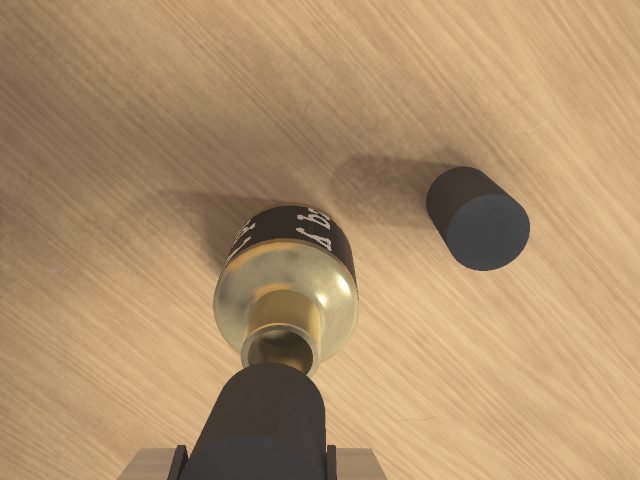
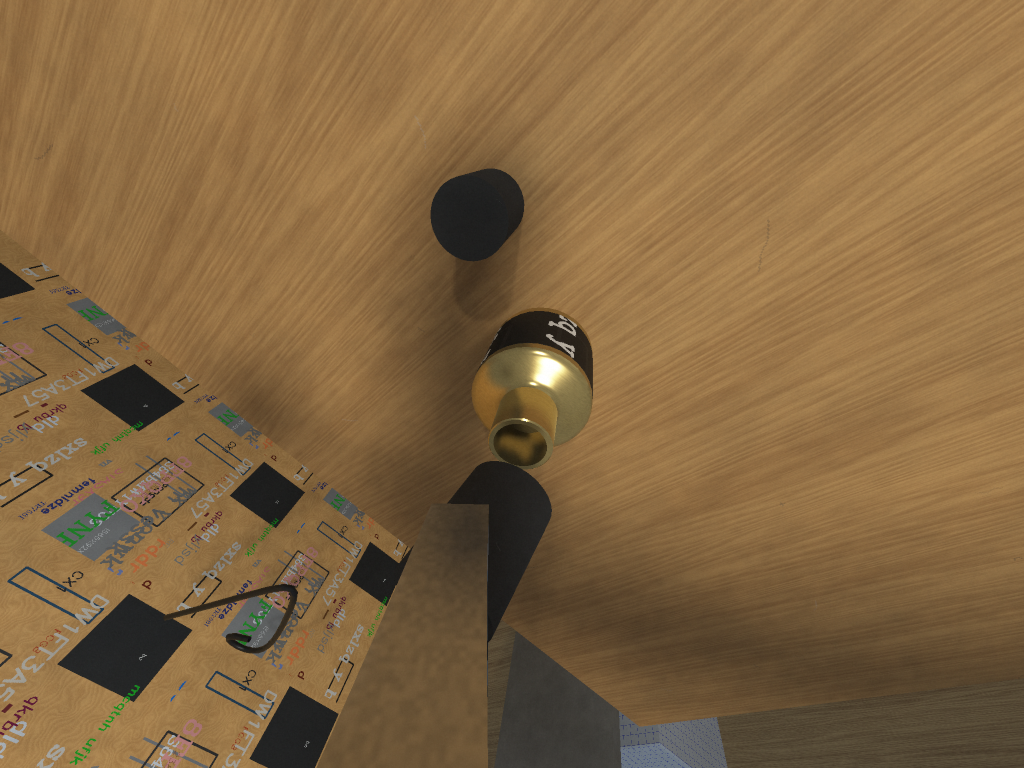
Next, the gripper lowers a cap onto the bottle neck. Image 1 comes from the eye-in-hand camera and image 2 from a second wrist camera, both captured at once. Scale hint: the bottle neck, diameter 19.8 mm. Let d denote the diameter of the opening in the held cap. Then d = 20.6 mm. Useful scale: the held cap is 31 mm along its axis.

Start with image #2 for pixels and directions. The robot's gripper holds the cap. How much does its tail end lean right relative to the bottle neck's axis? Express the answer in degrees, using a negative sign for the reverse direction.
-16
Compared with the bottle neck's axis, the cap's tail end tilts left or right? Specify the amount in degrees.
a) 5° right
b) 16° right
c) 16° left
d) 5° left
c
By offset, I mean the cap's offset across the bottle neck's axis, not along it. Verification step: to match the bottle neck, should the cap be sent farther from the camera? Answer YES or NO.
NO
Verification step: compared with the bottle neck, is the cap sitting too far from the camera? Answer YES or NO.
YES
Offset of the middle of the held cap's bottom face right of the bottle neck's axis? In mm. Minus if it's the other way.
+0.6
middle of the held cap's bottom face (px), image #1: (270, 414)
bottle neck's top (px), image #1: (280, 358)
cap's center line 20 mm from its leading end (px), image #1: (259, 467)
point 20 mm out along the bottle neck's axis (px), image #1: (273, 414)
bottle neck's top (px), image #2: (519, 445)
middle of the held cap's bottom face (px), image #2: (509, 496)
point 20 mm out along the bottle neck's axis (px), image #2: (507, 495)
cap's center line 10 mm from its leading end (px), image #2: (491, 525)
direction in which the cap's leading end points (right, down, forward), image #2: [0.43, -0.47, 0.77]
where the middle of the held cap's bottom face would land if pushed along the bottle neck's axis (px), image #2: (521, 447)
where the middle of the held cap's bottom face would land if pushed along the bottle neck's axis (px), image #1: (277, 359)
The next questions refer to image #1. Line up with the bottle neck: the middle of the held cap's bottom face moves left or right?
right
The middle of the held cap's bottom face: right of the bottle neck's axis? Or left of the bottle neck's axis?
left
